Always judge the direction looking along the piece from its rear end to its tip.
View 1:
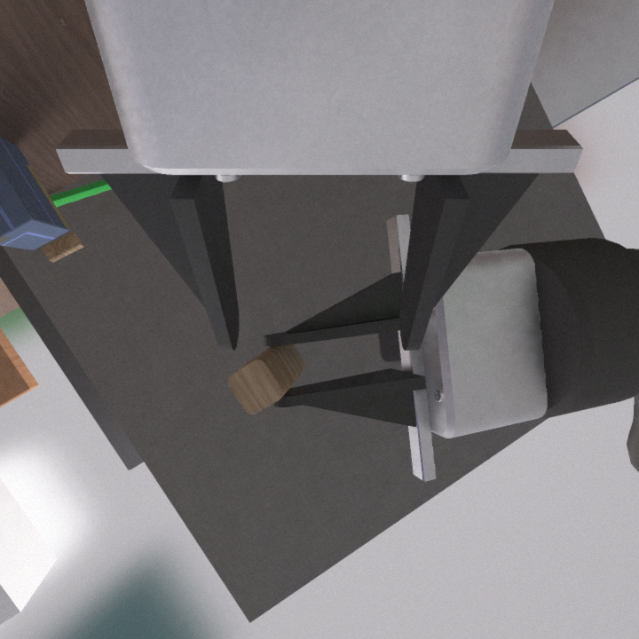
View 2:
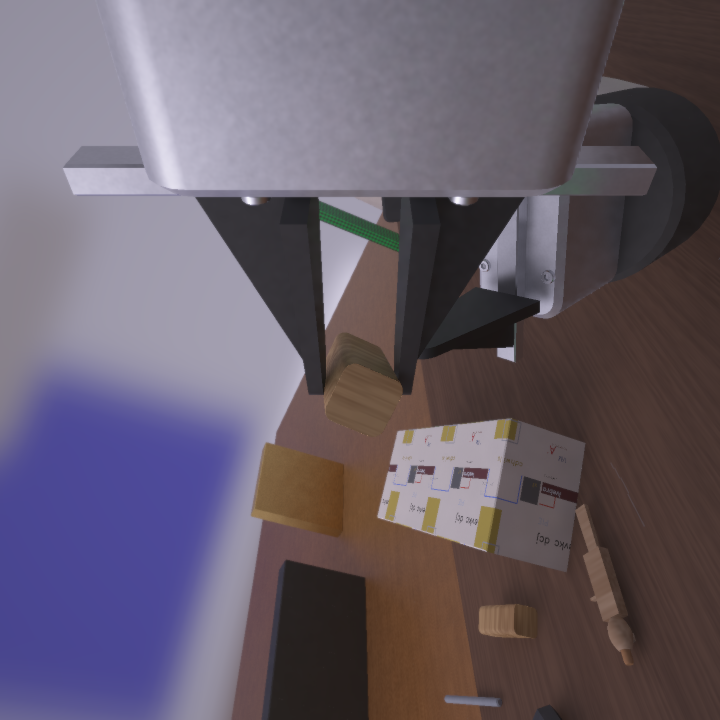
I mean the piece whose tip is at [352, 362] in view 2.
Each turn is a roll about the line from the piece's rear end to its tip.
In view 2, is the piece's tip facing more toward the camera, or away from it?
Away
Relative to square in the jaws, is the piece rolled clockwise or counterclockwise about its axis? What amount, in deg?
Clockwise, 26°
